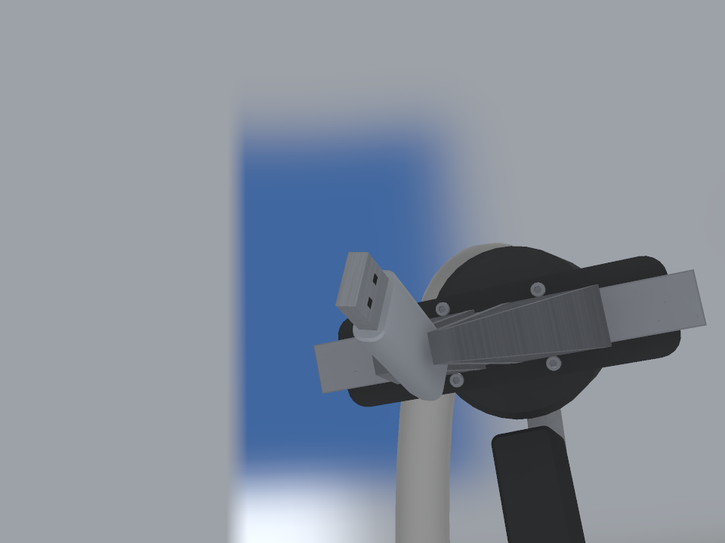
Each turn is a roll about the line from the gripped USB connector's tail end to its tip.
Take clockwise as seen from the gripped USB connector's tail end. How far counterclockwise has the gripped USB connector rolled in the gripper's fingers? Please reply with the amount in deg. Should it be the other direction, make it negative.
14
